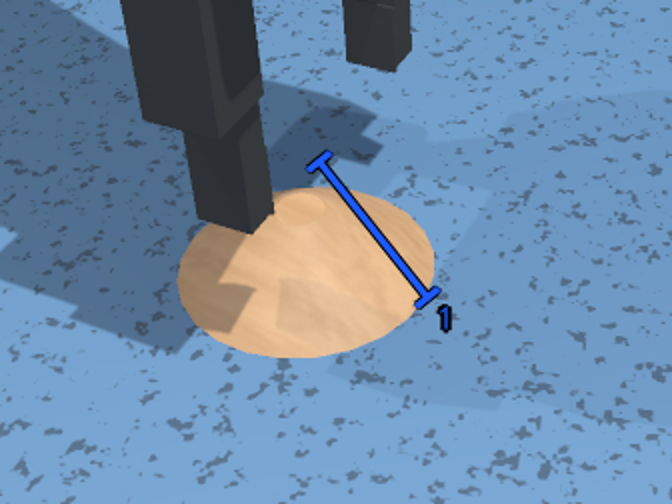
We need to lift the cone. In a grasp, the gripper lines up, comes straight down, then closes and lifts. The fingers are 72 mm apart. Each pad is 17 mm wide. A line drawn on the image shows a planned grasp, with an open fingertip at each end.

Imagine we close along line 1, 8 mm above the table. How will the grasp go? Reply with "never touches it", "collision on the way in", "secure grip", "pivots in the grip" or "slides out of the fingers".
slides out of the fingers
